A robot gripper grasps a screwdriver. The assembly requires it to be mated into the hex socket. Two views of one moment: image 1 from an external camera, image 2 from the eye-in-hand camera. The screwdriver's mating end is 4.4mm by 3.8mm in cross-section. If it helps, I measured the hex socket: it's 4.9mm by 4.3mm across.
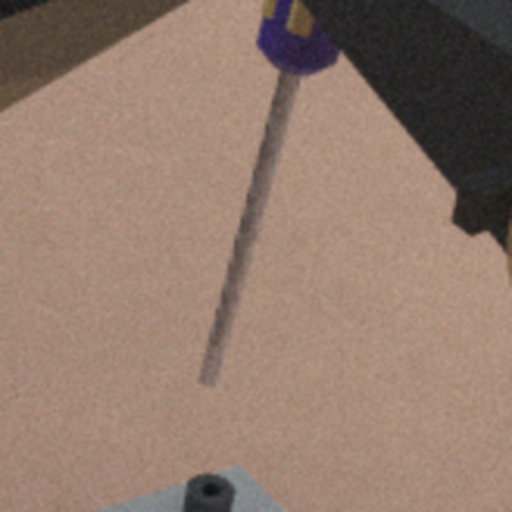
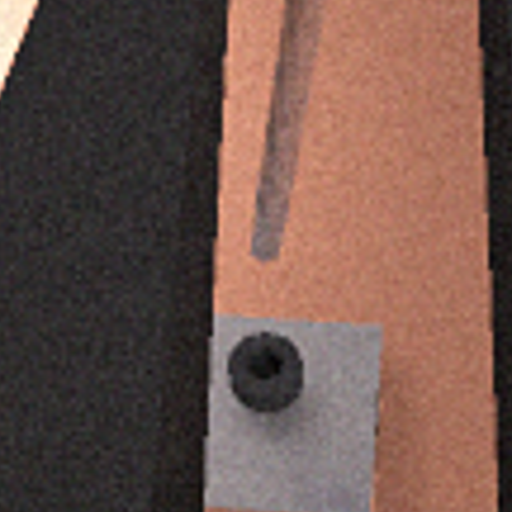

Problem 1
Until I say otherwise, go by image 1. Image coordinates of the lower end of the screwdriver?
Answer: (207, 382)
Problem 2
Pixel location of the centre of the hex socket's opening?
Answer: (211, 488)
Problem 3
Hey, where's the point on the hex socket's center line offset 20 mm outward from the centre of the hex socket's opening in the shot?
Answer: (224, 413)
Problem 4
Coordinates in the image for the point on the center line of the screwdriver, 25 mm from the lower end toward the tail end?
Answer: (235, 280)
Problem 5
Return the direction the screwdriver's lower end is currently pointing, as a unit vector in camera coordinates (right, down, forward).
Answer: [-0.14, 0.78, 0.61]
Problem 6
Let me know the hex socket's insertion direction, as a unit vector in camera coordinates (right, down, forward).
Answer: [-0.05, 0.75, 0.66]
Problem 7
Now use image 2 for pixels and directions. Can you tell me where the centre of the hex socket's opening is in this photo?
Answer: (265, 364)
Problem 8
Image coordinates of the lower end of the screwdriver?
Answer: (264, 250)
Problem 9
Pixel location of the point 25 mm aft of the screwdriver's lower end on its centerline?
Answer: (279, 158)
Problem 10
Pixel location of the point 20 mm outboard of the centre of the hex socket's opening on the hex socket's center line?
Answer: (259, 307)
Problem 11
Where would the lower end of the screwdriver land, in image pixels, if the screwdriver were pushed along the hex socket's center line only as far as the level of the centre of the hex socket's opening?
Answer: (270, 319)
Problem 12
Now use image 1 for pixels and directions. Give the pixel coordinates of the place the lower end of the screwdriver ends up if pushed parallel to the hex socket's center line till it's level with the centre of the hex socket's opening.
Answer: (192, 469)
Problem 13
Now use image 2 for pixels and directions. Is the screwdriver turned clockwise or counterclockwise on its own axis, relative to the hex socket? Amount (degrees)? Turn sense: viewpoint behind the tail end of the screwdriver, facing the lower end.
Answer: Can't tell exactly from this view: somewhere between 32.0° clockwise and 9.0° counterclockwise. I'd look again from closer, or from another side.
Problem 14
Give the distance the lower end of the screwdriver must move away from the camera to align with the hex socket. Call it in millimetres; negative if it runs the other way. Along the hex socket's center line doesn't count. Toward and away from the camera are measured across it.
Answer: -7.2
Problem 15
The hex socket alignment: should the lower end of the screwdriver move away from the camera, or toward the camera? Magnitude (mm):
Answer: 7.2 mm toward
